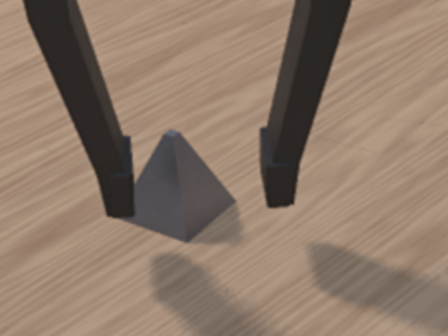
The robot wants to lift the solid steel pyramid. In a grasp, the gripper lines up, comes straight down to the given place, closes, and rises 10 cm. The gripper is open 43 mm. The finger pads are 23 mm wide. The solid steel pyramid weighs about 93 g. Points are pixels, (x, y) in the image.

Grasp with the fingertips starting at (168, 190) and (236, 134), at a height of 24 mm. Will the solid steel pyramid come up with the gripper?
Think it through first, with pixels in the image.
Way in: clear.
The fingers overlap it by 8 mm from their tips.
Width at the pads: 9 mm
Once gripped, the pads press on it about 25° from head-on.
Weight: about 93 g
Center of mass: (175, 188), 3 mm horizontally from the middle of where it's gripped
The pads can hold that.
Answer: Yes
